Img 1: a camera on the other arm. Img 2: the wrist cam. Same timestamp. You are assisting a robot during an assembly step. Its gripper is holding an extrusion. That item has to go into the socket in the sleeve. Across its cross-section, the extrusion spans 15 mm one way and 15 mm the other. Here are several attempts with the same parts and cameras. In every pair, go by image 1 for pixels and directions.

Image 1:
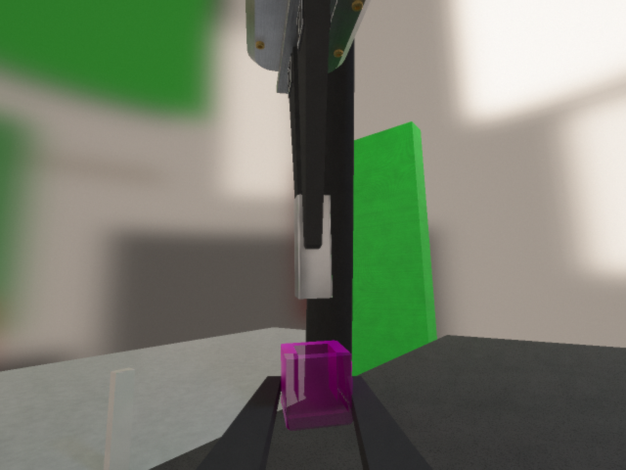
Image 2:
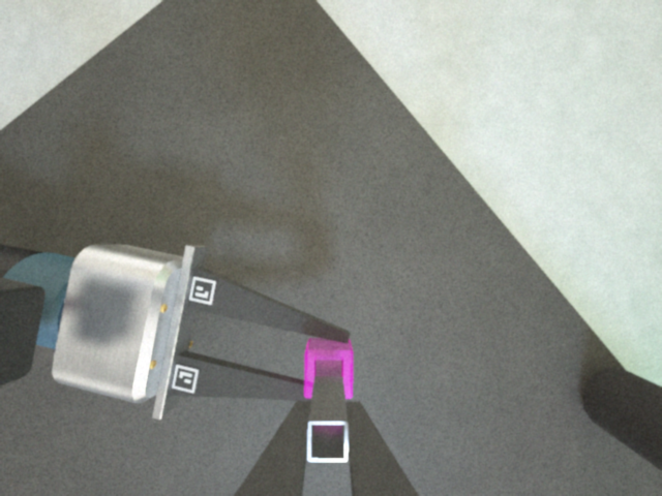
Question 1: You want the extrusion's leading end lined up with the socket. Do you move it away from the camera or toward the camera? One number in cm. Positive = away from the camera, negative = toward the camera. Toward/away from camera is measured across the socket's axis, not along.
0.00
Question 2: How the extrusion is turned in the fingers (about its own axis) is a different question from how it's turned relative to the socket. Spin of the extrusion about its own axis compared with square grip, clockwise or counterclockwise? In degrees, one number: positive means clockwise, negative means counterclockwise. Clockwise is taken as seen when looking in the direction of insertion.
0.0
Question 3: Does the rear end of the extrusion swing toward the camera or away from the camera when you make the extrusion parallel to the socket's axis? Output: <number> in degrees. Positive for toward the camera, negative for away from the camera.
0.0
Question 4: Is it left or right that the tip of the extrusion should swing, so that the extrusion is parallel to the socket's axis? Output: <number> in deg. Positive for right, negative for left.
0.0
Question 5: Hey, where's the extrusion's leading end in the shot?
(313, 296)

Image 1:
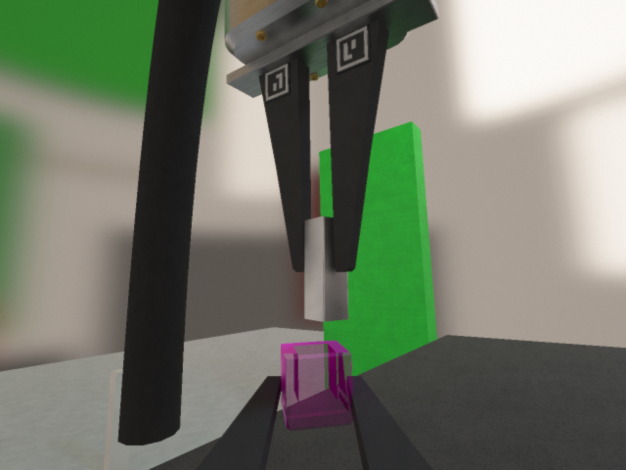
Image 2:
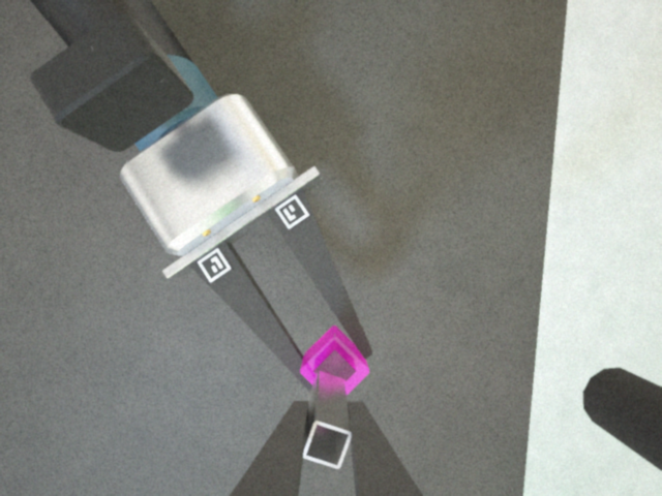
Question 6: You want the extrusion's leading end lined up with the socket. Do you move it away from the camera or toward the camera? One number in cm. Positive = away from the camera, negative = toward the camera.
-0.11
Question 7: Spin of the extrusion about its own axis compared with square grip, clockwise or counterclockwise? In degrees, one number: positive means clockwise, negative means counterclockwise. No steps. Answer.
18.5
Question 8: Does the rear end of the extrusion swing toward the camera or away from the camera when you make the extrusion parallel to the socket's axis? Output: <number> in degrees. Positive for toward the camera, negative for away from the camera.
2.4
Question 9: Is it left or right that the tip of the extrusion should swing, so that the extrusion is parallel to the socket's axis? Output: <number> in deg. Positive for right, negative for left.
0.8
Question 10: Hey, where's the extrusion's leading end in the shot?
(326, 318)

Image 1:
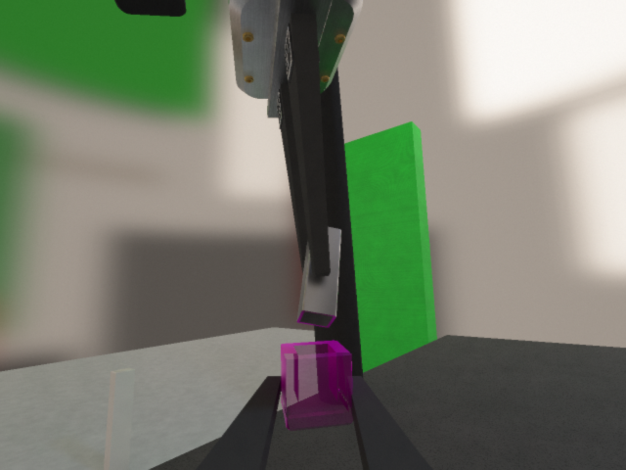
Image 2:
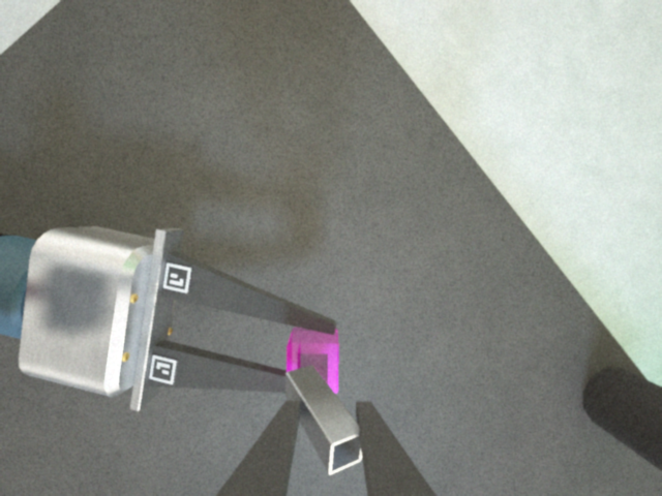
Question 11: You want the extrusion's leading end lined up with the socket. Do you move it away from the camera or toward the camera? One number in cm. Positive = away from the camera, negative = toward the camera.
0.54
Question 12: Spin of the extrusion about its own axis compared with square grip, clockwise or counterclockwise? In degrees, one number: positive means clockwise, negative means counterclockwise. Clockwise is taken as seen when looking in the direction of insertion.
3.4
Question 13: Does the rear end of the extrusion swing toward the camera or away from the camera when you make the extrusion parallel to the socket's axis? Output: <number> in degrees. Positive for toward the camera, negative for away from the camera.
30.6
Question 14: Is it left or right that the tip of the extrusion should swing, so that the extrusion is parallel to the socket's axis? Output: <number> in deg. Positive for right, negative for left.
6.5
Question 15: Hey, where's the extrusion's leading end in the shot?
(315, 319)

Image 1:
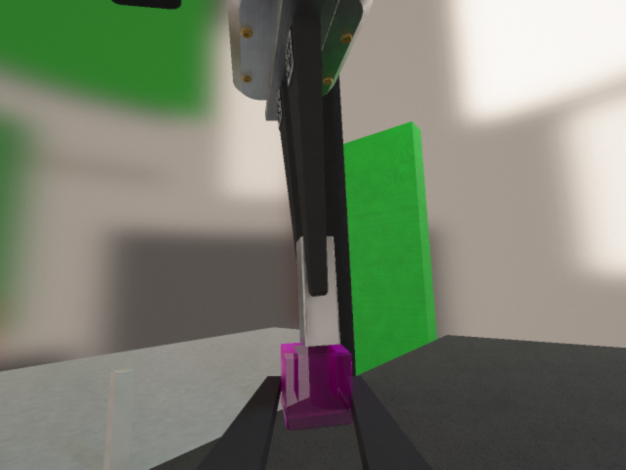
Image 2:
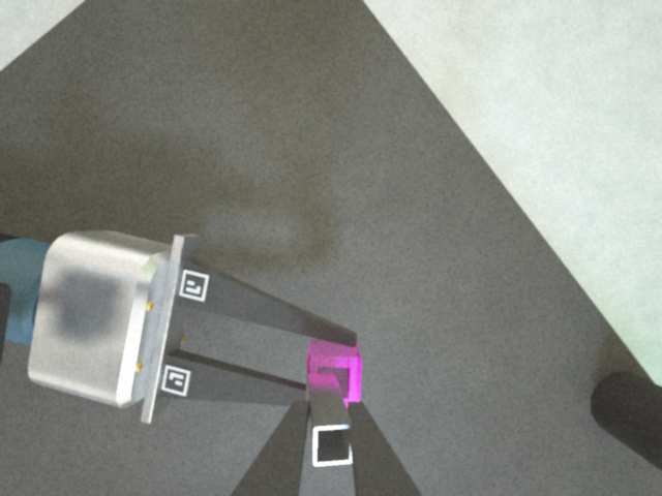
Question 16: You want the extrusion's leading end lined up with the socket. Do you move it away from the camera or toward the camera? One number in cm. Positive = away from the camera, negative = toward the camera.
0.61
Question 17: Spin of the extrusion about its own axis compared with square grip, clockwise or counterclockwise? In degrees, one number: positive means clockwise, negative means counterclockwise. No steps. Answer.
0.0
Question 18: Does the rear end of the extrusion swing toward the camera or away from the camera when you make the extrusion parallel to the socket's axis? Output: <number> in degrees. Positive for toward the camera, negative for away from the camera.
7.5
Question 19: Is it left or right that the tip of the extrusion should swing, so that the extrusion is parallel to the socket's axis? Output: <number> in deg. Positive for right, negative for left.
-1.8
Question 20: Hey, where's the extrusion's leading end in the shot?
(319, 343)
